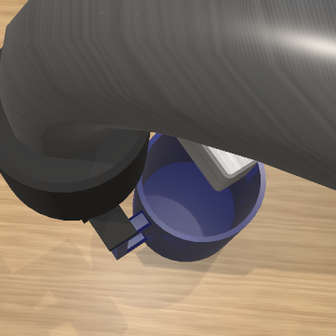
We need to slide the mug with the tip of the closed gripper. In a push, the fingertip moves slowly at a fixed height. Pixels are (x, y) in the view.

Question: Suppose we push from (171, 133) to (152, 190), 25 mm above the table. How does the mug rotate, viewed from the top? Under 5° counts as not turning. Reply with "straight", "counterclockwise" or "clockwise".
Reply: counterclockwise
